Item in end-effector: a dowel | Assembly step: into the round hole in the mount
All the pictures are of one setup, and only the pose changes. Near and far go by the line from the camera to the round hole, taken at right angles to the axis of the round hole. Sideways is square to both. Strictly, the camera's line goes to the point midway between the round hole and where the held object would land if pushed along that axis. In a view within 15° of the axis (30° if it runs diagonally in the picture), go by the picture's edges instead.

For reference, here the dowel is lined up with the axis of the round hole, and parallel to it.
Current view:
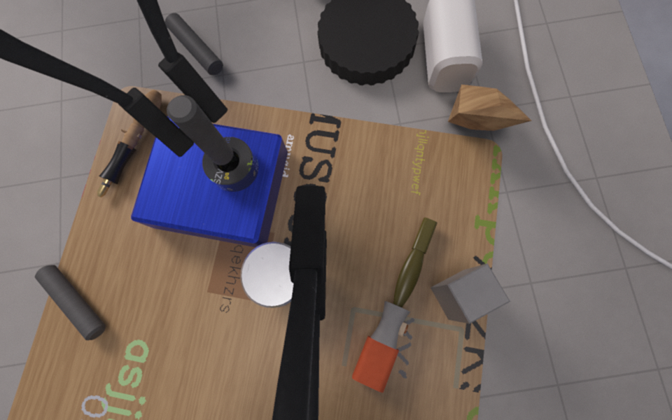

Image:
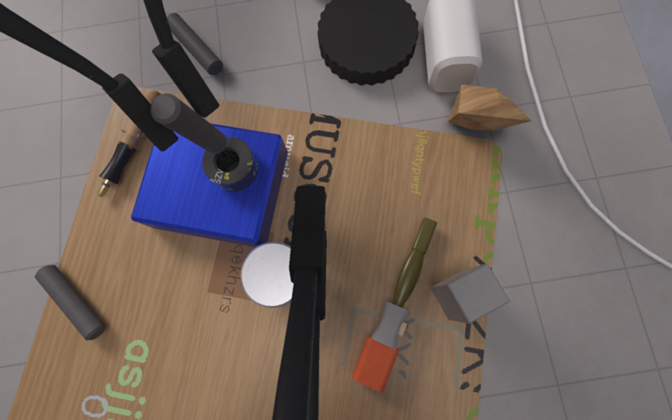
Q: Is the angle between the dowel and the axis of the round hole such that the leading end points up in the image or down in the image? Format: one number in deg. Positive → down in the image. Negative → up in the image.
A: -8
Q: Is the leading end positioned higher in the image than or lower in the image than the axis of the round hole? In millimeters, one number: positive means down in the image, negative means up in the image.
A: -3.9

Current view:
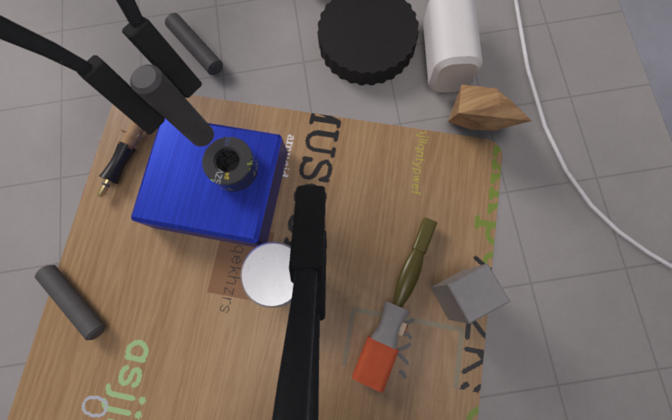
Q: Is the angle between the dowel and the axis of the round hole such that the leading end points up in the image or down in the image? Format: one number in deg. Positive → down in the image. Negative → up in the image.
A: 0
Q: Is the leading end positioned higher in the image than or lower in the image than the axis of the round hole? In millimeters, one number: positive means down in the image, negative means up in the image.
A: -3.7

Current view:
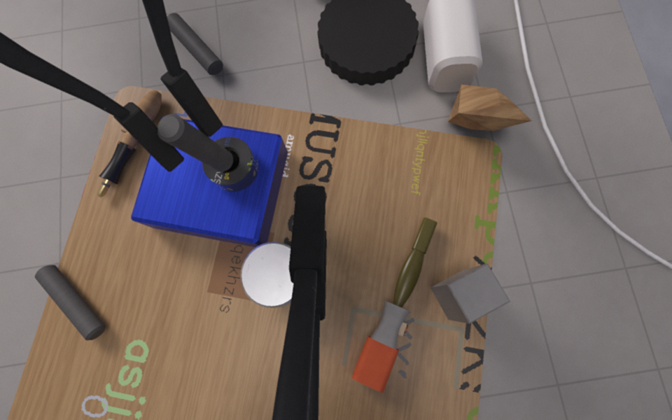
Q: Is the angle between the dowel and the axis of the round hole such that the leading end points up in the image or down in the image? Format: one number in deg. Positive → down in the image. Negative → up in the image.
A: -4
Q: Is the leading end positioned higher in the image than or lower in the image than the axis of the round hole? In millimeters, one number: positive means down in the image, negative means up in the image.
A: +1.2

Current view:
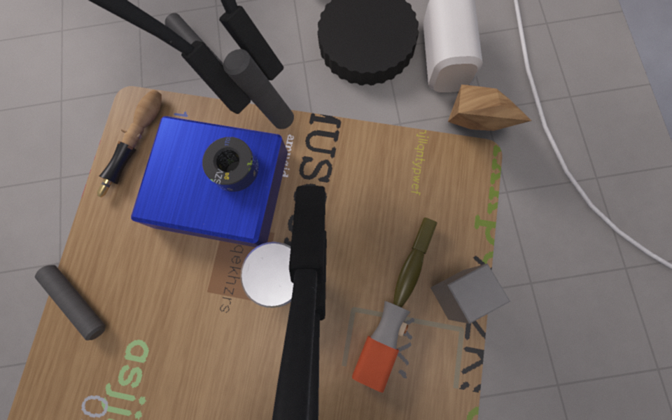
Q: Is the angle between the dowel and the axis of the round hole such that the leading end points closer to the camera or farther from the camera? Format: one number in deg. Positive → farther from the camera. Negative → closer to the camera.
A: -9

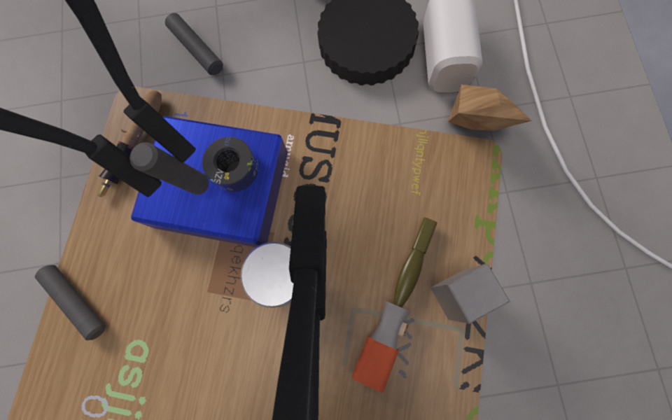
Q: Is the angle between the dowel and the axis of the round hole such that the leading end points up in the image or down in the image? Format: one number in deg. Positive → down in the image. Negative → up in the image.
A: -4
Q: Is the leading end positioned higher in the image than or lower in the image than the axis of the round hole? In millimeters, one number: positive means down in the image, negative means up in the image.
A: +12.4

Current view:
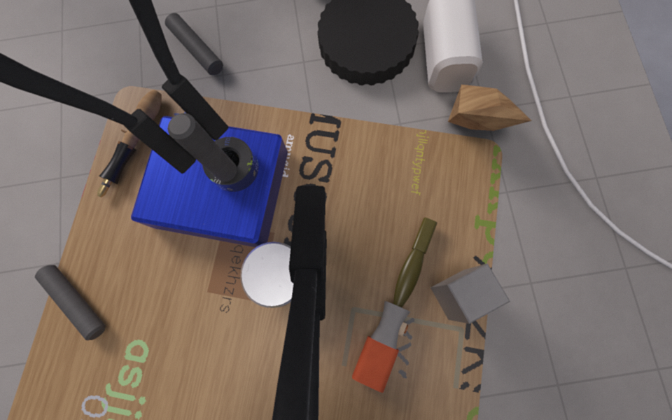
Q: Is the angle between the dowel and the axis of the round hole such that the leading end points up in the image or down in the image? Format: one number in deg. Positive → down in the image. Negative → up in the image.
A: +3
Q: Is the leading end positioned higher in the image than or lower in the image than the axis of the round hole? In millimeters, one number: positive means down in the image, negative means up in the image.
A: +6.3

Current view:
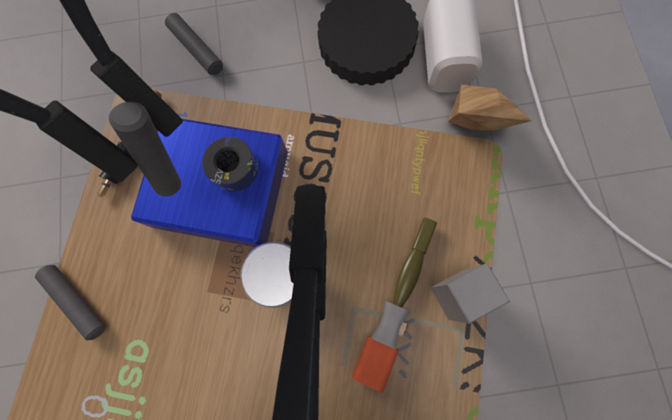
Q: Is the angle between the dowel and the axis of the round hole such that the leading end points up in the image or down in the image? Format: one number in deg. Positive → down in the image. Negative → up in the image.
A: +10
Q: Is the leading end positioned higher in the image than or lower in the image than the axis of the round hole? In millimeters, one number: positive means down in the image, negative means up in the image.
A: +21.8
